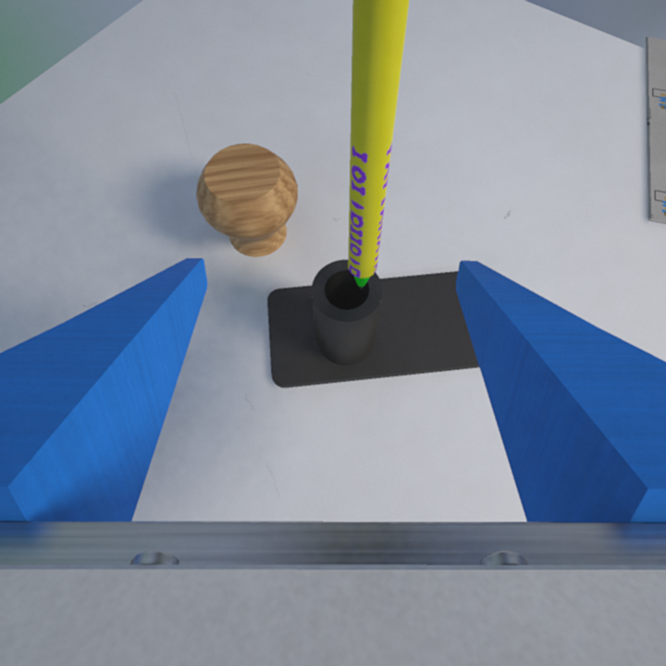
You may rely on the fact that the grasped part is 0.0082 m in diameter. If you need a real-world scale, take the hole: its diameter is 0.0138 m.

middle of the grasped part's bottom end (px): [361, 288]
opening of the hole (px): [346, 289]
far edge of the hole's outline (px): [348, 270]
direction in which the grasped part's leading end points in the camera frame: [0.01, 0.41, 0.91]
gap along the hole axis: 1.2 mm
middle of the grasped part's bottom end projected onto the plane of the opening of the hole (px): [360, 290]
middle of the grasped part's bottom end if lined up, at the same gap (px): [346, 287]
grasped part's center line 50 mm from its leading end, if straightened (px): [370, 170]
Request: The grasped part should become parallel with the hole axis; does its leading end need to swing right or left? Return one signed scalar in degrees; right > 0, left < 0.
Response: 0
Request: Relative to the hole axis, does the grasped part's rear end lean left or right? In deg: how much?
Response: 0 degrees
